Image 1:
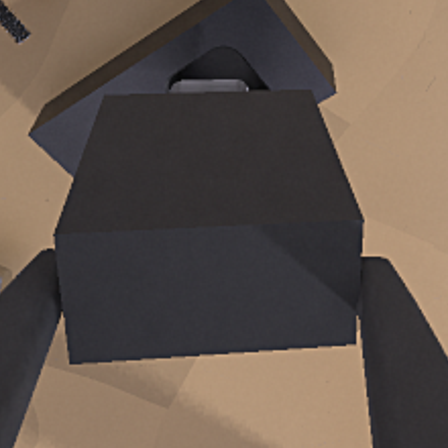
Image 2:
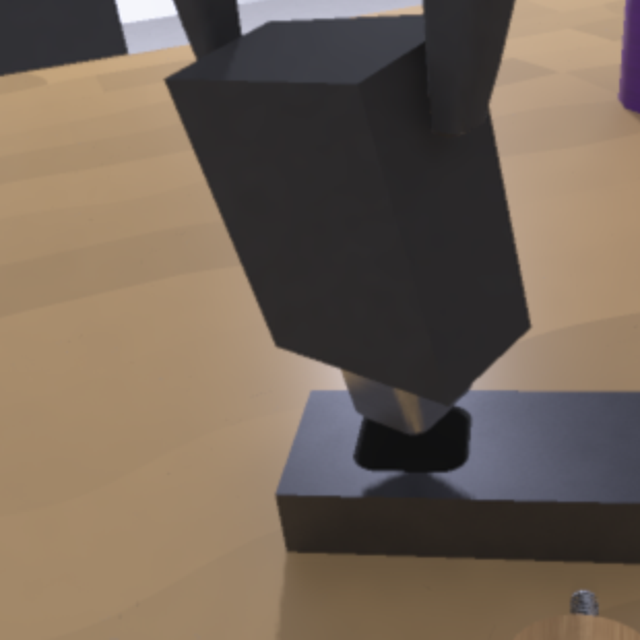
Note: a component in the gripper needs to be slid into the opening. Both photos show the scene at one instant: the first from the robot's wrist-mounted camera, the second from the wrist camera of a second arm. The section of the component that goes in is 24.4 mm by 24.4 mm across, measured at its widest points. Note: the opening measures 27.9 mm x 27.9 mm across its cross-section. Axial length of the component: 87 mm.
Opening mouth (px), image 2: [413, 436]
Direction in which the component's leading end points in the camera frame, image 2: [0.27, 0.75, 0.61]
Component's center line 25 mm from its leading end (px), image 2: [389, 315]
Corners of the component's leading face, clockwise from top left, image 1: [171, 81], [246, 79], [247, 146], [174, 149]
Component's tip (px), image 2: [414, 397]
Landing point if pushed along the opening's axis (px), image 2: [417, 440]
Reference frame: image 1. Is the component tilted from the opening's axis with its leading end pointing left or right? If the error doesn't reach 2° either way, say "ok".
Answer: Left
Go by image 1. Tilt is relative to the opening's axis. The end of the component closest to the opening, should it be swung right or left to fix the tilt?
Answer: It should be swung right.
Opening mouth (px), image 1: [219, 94]
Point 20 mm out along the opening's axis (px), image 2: [409, 372]
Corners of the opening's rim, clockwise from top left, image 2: [368, 406], [469, 407], [463, 470], [353, 468]
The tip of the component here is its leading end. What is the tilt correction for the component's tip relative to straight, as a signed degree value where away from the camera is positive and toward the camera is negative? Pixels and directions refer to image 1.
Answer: -10°
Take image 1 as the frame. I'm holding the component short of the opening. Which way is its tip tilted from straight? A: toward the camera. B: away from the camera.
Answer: B
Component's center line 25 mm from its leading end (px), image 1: [211, 150]
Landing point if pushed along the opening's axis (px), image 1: [213, 92]
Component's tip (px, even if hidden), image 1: [210, 114]
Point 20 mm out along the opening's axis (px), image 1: [214, 128]
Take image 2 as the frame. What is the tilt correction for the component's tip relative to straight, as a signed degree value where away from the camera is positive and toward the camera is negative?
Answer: -3°
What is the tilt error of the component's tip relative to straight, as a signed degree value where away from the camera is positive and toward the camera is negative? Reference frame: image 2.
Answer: +3°
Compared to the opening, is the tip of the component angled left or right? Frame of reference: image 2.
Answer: Right.
